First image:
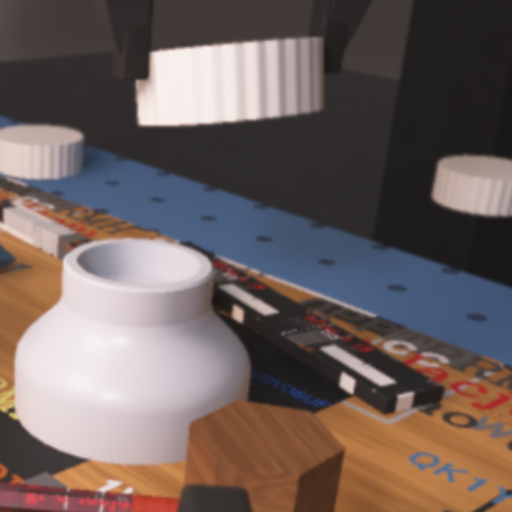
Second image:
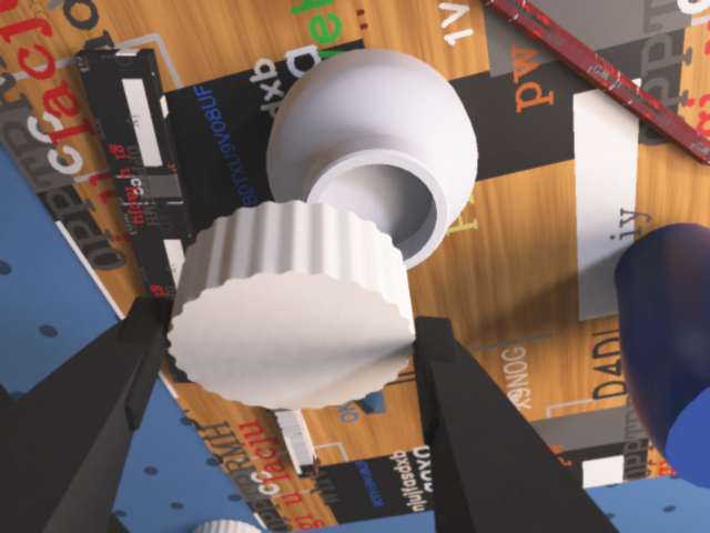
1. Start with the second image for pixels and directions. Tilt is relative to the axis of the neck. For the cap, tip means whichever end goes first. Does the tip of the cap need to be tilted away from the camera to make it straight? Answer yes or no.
yes
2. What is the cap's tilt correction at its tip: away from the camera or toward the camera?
The tip needs 11.6° away from the camera.
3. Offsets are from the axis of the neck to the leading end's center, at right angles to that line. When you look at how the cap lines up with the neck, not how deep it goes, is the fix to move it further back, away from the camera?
Yes
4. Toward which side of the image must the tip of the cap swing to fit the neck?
Right
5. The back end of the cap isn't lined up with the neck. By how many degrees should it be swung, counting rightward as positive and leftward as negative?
-2.2°
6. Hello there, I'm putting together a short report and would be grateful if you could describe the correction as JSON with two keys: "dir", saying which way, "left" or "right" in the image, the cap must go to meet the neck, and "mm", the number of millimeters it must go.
{"dir": "right", "mm": 22.3}
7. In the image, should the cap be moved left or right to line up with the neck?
Right
